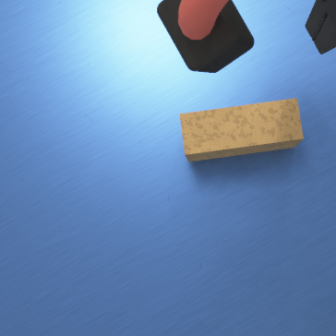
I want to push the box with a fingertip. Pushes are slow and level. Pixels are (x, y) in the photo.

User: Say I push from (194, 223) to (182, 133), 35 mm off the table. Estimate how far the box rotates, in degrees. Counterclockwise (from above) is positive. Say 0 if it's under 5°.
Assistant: -27
